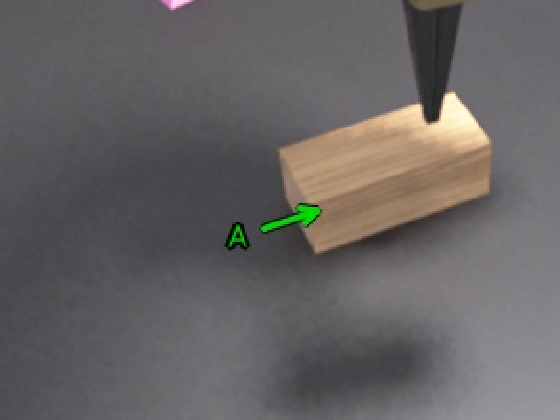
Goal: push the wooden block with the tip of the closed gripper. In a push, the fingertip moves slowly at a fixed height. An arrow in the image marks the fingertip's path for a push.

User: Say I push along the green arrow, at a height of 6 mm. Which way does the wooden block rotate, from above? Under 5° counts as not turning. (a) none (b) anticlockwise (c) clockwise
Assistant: a
